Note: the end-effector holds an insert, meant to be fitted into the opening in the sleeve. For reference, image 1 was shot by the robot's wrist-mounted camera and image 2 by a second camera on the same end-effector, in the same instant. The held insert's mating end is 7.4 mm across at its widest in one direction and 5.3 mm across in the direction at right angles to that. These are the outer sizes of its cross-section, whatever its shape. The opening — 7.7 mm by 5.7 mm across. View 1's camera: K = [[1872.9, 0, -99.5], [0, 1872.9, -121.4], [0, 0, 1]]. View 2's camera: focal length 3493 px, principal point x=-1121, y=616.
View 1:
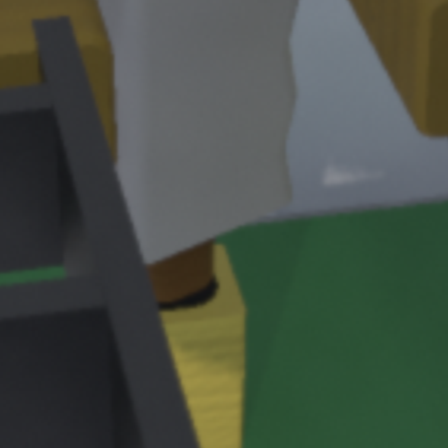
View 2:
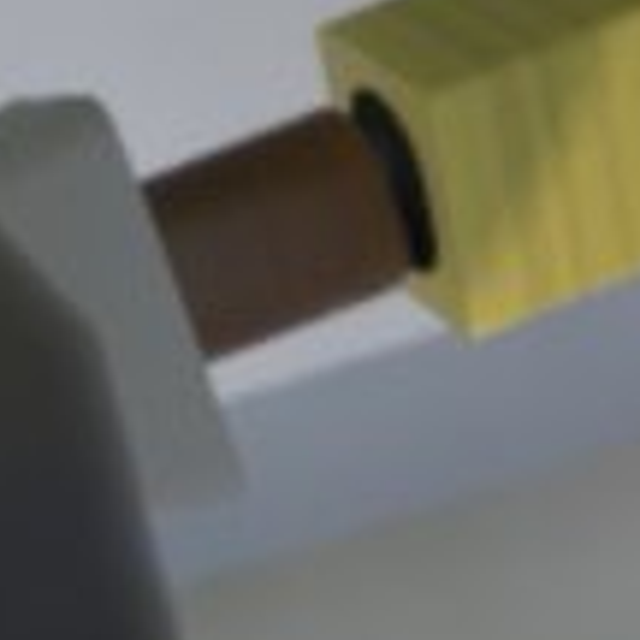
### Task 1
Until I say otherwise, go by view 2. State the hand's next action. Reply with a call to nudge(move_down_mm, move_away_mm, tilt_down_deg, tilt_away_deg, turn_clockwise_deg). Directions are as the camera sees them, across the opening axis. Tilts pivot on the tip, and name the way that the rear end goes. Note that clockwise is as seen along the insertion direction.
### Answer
nudge(-0.1, 0.0, 0, 0, 21)
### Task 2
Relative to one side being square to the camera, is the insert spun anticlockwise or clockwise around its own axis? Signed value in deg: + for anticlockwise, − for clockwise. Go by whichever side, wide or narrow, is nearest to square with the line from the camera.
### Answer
-8.7
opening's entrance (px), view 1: x=171, y=285
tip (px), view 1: x=170, y=275
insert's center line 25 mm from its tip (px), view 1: x=170, y=23
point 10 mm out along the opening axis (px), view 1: x=170, y=191
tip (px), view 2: x=364, y=196
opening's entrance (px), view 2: x=393, y=181
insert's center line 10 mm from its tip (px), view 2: x=105, y=300
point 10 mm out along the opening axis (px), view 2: x=134, y=287
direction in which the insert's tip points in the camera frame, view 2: [0.92, -0.37, -0.08]
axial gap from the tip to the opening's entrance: 1 mm
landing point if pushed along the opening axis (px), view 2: x=394, y=183
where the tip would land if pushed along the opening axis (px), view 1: x=170, y=286
